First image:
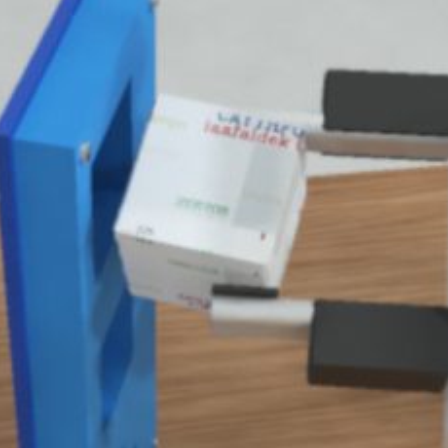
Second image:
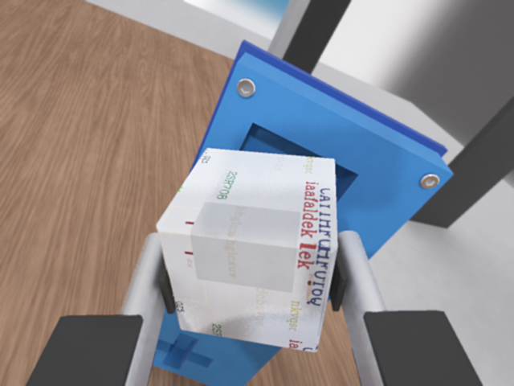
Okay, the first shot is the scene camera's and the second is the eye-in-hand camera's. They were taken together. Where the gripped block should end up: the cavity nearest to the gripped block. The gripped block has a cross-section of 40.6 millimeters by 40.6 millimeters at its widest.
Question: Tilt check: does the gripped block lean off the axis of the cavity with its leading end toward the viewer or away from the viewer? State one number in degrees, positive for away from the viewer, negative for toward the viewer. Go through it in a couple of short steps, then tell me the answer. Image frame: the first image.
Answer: If it were straight, the gripped block would be seen about 79° from end-on
It's seen about 79° from end-on
Its tail end leans 79 - 79 = 0°
So: 0
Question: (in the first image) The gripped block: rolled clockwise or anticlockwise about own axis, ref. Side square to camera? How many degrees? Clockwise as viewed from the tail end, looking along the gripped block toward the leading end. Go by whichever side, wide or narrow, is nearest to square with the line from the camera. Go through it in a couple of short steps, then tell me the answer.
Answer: Across its leading end, its midline runs from (121, 260) to (160, 133)
Square to the camera, that would run from (126, 266) to (156, 124)
So it's rolled about 24° clockwise
So: 24° clockwise
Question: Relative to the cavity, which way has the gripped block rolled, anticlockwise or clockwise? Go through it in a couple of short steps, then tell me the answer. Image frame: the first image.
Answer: Across its leading end, its midline runs from (121, 260) to (160, 133)
Matched to the cavity, that would run from (120, 241) to (161, 152)
So it's rolled about 25° anticlockwise
So: Anticlockwise
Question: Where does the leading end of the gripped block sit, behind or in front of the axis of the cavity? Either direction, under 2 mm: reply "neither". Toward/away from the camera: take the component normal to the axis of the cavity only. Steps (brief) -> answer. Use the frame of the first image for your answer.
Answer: The first image: leading end at (141, 196), cavity at (112, 181)
The second image: leading end at (268, 203), cavity at (279, 193)
Let g be the gap along the axis, d the offset away from the first image's camera, and s the offset downward in the first image
s ≈ 2.7 mm
In the first image it looks 8.1 mm out along the axis: 0.98 g + 0.21 d = 8.1
In the second image it looks 4.1 mm out along the axis: 0.55 g + 0.73 d + 0.4 s = 4.1
Solving: g = 8.8 mm, d = -2.5 mm
So: In front
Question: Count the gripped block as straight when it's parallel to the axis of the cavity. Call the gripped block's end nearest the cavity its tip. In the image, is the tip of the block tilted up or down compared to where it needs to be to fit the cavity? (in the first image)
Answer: up
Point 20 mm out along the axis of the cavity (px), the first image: (184, 192)
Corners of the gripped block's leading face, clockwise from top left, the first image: (154, 97), (165, 166), (128, 289), (113, 229)
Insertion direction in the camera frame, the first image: [-0.97, -0.17, 0.18]
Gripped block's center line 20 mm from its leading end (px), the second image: (258, 242)
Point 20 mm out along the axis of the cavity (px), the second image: (275, 226)
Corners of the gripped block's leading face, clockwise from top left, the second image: (210, 149), (331, 160), (317, 249), (218, 237)
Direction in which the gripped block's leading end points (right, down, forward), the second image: [0.18, -0.57, 0.81]
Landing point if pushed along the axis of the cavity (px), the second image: (270, 189)
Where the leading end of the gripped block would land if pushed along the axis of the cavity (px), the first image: (109, 191)
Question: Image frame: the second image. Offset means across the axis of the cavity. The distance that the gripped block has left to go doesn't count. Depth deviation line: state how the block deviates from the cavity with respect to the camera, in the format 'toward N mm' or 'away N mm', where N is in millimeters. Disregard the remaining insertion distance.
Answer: toward 0.8 mm
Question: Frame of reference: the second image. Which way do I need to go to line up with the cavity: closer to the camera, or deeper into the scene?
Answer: Deeper into the scene.
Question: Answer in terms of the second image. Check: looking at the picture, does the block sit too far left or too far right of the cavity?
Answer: Too far left
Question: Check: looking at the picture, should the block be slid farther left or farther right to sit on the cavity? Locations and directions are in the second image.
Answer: Farther right
